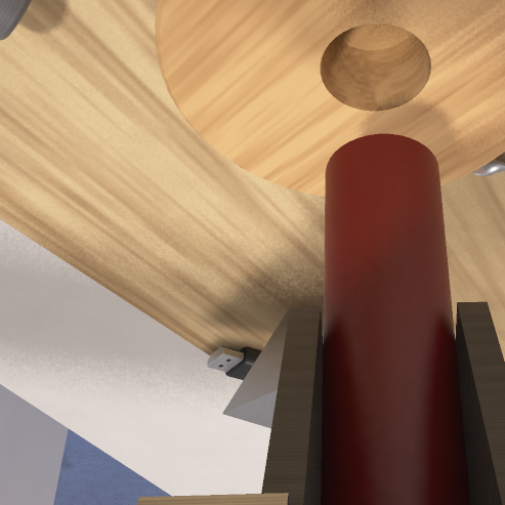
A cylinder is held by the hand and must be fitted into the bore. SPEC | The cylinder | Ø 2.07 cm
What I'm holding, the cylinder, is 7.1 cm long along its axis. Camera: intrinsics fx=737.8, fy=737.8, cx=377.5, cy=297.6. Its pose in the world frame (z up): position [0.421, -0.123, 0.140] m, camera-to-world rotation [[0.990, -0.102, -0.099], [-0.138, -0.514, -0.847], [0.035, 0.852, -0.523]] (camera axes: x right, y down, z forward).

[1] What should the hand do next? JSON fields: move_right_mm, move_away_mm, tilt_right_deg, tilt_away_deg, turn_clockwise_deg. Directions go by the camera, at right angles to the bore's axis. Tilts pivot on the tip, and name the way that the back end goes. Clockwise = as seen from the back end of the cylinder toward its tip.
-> {"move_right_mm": -0.3, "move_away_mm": -0.5, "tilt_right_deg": 0, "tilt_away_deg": 0, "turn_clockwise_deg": 0}

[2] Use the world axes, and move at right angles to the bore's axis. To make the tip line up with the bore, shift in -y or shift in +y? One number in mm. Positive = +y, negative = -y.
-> 0.5

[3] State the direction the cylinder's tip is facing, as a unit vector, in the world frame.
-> [0.01, -0.01, -1.00]

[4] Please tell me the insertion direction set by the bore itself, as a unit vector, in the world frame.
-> [0.00, 0.00, -1.00]
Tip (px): (382, 169)
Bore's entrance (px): (375, 69)
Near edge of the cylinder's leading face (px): (380, 133)
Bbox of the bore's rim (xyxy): [320, 23, 431, 110]
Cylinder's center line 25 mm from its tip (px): (386, 284)
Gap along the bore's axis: 25.8 mm
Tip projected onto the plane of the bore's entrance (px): (377, 71)
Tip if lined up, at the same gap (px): (380, 167)
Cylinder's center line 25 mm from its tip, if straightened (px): (387, 284)
